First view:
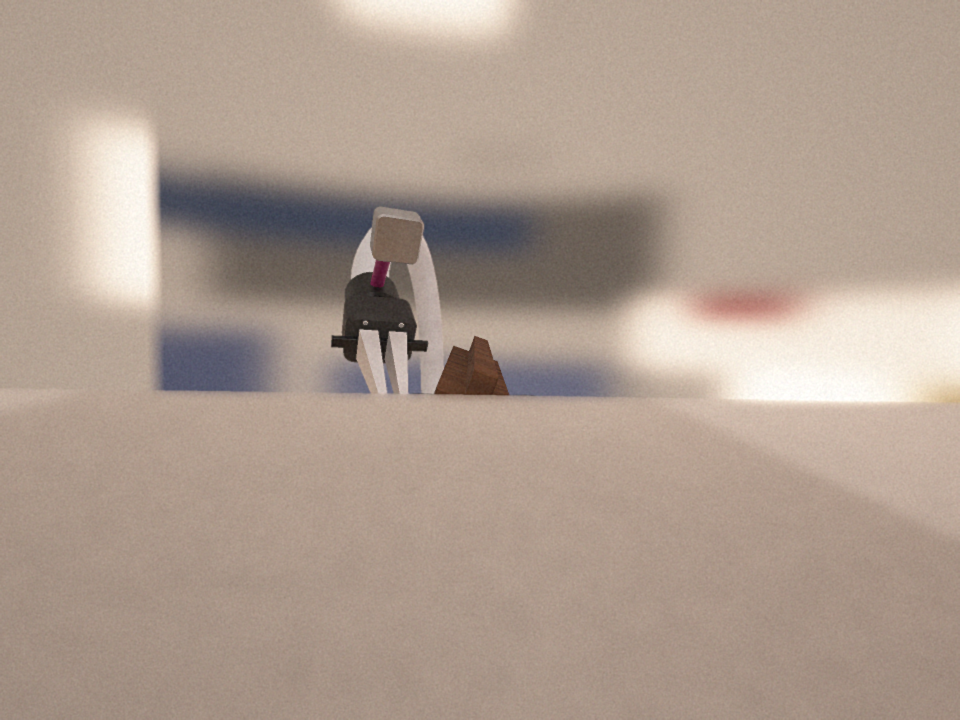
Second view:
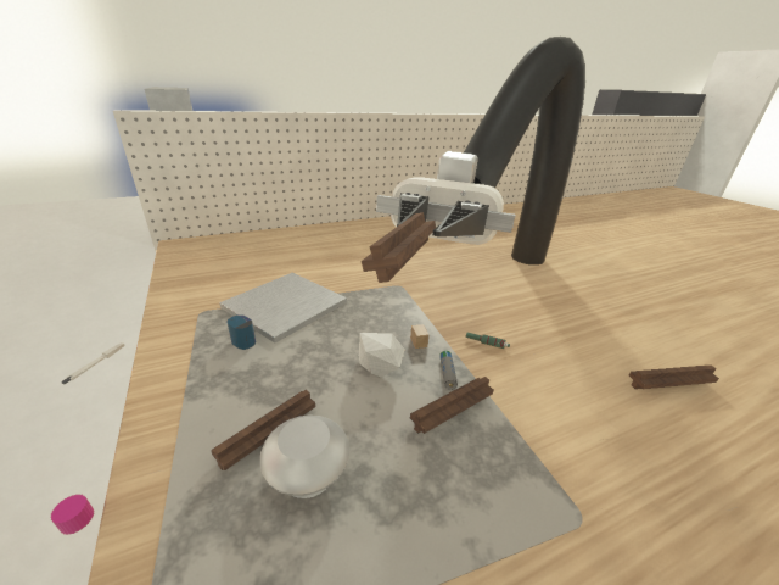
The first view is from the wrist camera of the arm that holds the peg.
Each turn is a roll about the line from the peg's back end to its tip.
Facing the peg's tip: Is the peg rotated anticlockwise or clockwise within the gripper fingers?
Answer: anticlockwise
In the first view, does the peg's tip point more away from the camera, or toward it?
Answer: away
